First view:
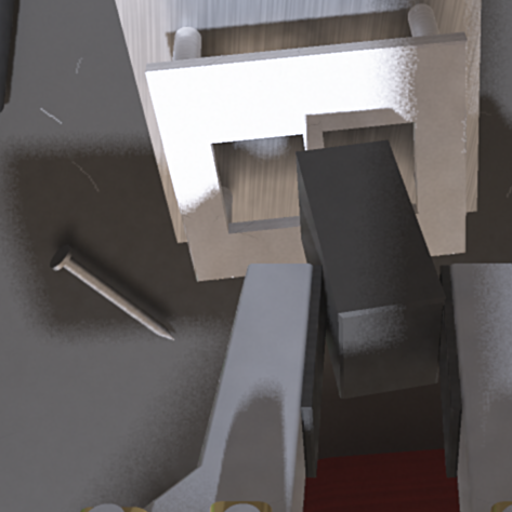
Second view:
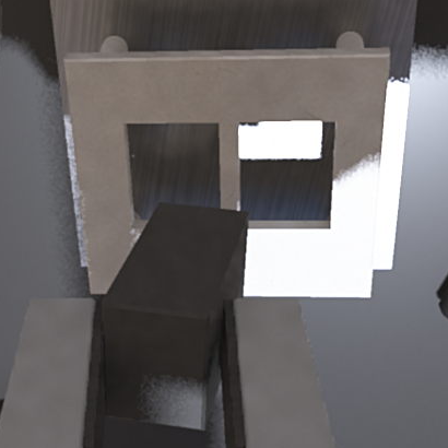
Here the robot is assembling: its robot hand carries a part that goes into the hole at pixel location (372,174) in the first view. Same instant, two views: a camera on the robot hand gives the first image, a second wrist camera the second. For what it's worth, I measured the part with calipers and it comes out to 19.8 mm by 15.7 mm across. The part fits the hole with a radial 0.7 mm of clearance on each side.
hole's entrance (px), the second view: (173, 177)
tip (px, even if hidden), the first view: (342, 189)
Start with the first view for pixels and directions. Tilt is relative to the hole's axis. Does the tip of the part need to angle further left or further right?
Further right
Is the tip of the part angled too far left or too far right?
Too far left
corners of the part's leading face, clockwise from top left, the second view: (162, 204), (246, 212), (240, 309), (161, 299)
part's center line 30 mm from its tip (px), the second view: (165, 342)
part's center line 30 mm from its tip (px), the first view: (380, 314)
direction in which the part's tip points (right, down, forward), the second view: [0.22, -0.52, 0.82]
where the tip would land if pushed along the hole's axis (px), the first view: (336, 141)
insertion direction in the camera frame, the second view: [0.10, -0.60, 0.80]
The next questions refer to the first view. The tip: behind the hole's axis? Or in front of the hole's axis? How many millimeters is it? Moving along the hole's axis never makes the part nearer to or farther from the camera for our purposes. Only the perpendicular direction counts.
in front, 8.5 mm
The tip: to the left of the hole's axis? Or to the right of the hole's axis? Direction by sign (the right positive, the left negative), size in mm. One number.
-5.7
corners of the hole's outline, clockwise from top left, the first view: (322, 131), (415, 121), (418, 213), (332, 222)
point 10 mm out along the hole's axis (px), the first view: (377, 206)
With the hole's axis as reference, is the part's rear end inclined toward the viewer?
no
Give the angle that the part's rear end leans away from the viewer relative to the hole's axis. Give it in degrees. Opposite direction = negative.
5
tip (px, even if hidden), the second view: (202, 257)
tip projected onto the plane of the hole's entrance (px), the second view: (208, 217)
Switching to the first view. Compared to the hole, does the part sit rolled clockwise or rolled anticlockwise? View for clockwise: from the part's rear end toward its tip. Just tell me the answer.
clockwise
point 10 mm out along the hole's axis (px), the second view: (168, 203)
